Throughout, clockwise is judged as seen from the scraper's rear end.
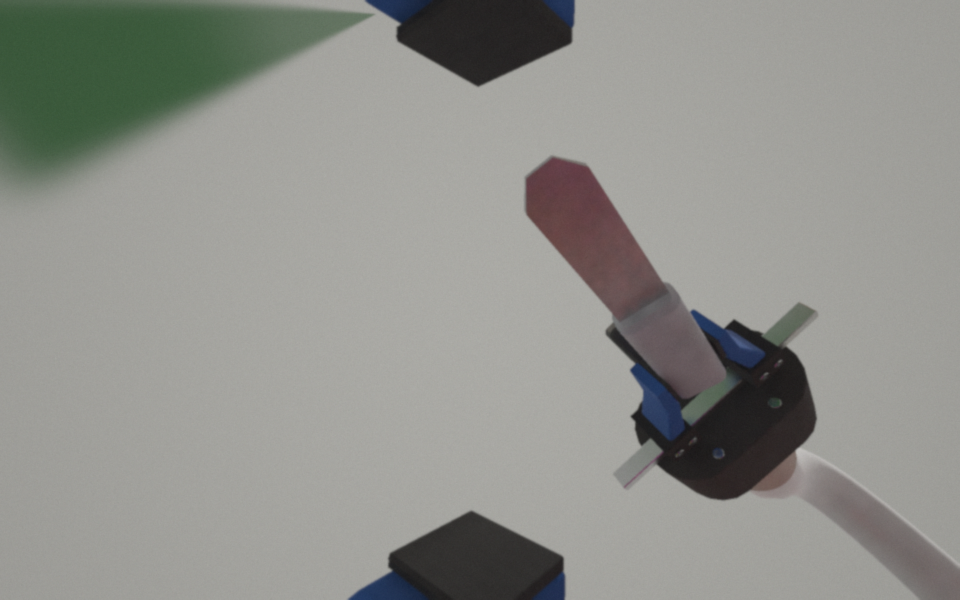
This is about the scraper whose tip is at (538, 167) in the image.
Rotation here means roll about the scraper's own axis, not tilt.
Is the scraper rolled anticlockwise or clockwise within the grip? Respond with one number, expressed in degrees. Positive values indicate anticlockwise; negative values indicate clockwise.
16

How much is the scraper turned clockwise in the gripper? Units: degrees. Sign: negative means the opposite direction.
-16
